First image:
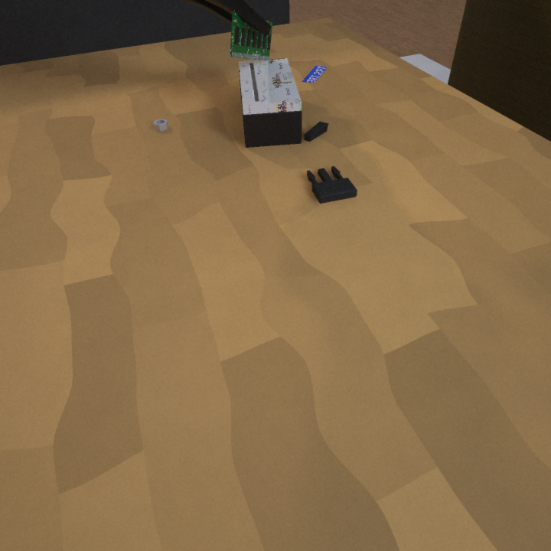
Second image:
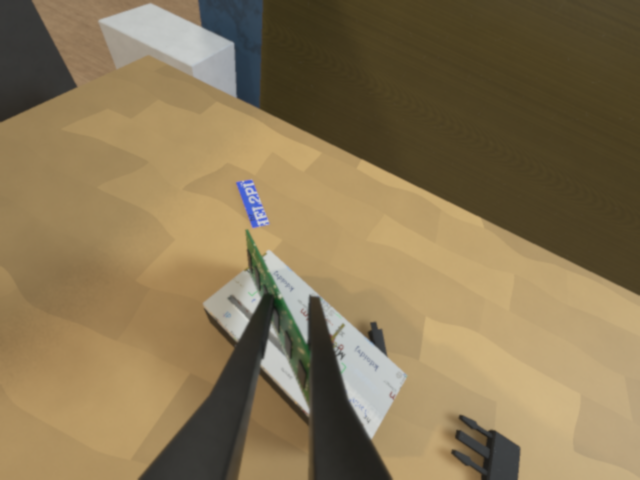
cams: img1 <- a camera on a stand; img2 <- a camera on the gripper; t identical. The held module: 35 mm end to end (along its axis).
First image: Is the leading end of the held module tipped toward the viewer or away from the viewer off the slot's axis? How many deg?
17 degrees toward
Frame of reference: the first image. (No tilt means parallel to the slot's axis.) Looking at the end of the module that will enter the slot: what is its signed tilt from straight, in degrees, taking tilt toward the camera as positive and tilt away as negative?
17°
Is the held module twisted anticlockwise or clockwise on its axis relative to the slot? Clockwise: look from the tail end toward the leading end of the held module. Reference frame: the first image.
clockwise
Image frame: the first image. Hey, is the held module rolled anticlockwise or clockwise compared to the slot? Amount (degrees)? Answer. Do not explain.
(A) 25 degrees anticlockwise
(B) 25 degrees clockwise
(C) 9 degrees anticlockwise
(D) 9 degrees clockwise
B
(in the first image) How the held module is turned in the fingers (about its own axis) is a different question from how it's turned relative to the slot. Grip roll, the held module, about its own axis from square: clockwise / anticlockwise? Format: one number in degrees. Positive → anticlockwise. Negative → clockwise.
27
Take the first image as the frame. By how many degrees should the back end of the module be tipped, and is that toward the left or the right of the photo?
9°, toward the left.
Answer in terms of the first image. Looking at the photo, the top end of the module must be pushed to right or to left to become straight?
left
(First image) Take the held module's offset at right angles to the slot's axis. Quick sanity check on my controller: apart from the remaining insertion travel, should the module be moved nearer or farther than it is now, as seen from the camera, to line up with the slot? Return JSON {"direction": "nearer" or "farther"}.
{"direction": "nearer"}
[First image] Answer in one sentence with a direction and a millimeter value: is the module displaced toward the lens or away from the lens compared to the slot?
It is displaced 9.7 mm away from the lens.
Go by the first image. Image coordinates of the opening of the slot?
[254, 80]
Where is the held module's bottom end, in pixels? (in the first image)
[251, 59]
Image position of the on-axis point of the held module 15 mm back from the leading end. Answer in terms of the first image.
[252, 41]
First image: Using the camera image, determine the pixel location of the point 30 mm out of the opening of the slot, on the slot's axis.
[251, 47]
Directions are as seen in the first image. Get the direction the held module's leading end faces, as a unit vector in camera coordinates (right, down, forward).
[-0.11, 0.89, 0.43]
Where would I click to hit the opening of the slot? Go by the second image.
[291, 357]
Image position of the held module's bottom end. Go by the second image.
[280, 339]
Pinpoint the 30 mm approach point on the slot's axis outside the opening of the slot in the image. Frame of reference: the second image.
[299, 346]
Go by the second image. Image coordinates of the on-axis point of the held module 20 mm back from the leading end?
[280, 316]
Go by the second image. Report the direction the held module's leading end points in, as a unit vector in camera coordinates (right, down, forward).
[-0.09, 0.77, 0.63]
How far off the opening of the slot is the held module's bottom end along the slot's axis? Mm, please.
16.5 mm
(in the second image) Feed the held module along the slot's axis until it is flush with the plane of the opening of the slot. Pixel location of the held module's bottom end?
[277, 346]
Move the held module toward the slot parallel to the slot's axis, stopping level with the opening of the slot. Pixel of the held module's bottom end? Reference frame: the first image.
[252, 76]
